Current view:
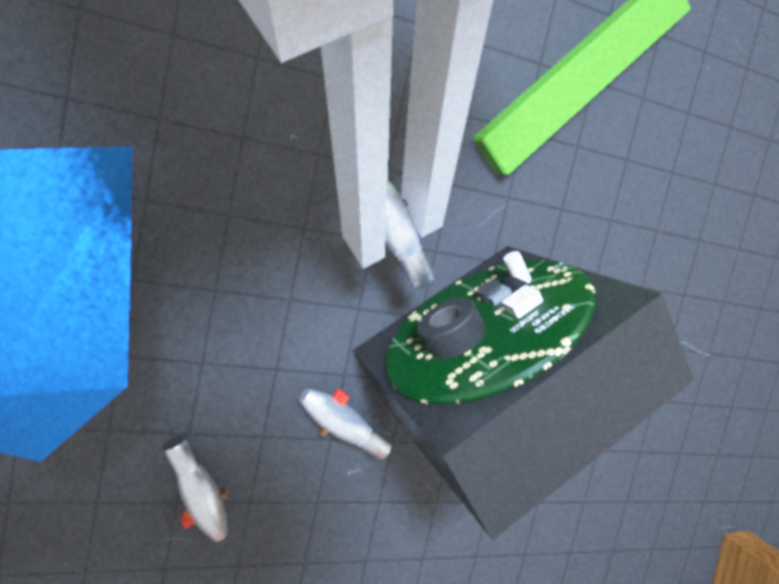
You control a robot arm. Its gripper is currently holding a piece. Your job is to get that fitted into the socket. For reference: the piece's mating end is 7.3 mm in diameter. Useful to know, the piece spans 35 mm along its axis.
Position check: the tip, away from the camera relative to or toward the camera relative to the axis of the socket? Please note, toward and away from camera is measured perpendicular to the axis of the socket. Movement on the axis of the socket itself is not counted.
away

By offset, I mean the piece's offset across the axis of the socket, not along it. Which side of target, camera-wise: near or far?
Far.

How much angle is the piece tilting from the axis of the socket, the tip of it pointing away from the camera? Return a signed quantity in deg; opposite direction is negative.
0

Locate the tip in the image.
(424, 281)

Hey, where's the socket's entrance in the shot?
(444, 316)

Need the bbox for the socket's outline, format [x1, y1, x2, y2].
[430, 306, 459, 326]

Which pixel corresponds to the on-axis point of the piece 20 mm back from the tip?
(391, 219)

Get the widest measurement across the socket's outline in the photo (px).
31 px

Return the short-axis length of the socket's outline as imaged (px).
14 px

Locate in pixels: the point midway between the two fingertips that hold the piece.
(392, 231)

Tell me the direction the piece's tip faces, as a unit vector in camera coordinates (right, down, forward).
[0.46, 0.83, 0.32]

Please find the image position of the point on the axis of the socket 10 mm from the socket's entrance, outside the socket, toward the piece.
(428, 285)

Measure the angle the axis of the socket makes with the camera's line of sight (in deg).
62°

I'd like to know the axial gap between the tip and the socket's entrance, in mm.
8 mm

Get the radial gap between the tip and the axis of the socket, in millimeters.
8 mm
